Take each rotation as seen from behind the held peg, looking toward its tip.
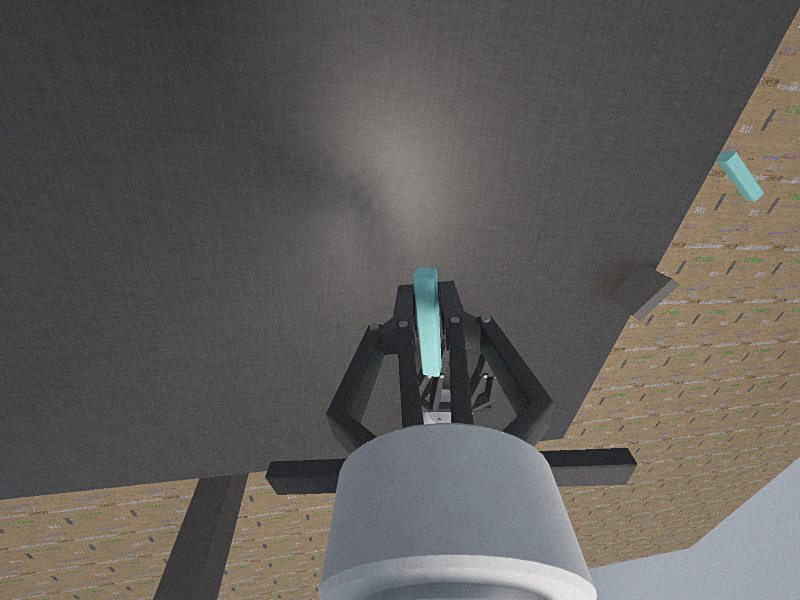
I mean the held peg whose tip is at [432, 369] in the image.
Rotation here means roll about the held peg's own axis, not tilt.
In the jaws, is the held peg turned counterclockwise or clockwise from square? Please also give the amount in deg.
clockwise, 15.1 degrees
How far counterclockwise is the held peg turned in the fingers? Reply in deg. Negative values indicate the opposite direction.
-15.1
